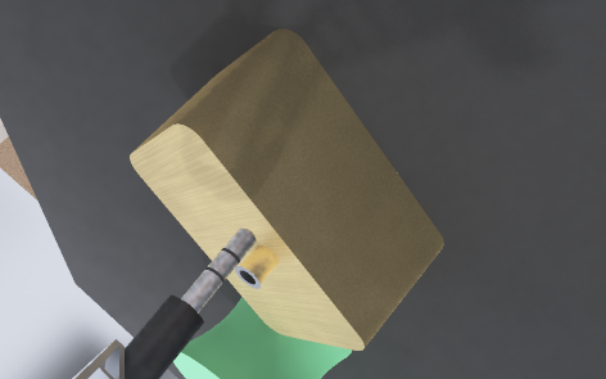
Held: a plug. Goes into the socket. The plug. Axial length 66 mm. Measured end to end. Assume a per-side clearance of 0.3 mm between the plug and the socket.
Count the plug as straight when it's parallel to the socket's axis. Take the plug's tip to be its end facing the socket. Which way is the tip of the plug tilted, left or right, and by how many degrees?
Left, 3.2 degrees
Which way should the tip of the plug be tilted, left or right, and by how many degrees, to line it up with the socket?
Right, 3.2 degrees
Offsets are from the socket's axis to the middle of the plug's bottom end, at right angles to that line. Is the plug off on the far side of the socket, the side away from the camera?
No
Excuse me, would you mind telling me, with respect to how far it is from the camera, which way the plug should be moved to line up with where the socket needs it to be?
Farther from the camera
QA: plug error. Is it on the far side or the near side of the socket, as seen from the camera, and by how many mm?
Near side, 30.9 mm
